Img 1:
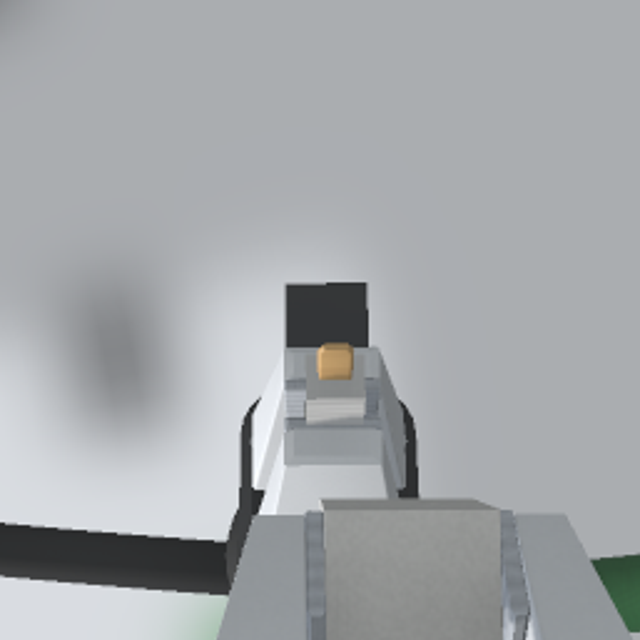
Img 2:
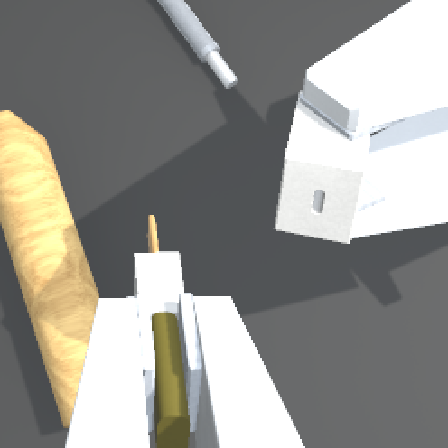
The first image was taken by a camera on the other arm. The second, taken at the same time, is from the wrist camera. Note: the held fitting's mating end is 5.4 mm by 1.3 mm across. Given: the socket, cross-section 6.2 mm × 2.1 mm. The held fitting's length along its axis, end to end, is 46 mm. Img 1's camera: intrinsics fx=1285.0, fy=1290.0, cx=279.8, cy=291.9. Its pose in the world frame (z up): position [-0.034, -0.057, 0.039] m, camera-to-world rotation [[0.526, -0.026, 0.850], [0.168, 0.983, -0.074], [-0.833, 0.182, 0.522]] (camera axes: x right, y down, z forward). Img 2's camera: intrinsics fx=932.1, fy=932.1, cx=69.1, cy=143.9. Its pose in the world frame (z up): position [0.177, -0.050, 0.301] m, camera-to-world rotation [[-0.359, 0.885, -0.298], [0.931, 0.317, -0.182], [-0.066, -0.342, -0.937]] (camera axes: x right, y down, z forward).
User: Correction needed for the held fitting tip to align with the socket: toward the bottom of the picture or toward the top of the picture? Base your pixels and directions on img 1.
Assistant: down
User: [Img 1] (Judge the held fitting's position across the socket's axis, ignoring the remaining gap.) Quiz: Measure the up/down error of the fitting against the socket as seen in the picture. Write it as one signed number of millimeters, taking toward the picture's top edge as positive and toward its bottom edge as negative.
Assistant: +28.8 mm
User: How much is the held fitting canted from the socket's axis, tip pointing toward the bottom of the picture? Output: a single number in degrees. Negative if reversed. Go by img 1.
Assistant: -18
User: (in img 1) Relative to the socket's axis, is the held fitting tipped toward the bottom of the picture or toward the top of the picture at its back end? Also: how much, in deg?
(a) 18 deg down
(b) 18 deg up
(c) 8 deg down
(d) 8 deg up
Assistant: a
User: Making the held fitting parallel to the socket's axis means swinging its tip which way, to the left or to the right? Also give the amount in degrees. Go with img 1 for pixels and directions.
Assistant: 1 deg right
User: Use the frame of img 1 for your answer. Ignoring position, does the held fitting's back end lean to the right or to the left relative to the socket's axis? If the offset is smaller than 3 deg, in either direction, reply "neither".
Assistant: neither
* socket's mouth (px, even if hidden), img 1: x=396, y=559
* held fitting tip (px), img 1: x=336, y=346
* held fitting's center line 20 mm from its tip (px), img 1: x=334, y=392
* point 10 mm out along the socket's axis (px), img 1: x=390, y=551
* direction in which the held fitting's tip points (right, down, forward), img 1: [-0.03, -0.41, -0.91]
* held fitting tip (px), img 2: x=150, y=222
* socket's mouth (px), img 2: x=318, y=202
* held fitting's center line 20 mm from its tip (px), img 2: x=159, y=303
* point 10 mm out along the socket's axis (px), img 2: x=312, y=234
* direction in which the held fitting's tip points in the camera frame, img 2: [0.00, -0.62, 0.79]
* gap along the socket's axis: 22.7 mm
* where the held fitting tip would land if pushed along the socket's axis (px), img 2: x=178, y=150
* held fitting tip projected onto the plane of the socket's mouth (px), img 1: x=341, y=335
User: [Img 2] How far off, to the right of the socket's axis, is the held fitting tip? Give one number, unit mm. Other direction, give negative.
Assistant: -29.4
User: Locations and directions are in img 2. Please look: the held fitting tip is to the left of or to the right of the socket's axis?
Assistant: left
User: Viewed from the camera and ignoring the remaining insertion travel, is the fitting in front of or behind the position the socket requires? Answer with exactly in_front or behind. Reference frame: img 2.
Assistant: in_front
